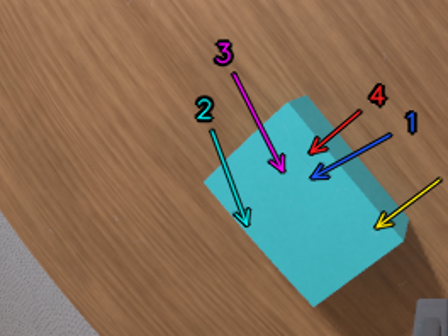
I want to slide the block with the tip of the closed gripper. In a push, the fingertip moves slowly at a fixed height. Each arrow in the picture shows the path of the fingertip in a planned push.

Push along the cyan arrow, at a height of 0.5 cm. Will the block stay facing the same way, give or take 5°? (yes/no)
no
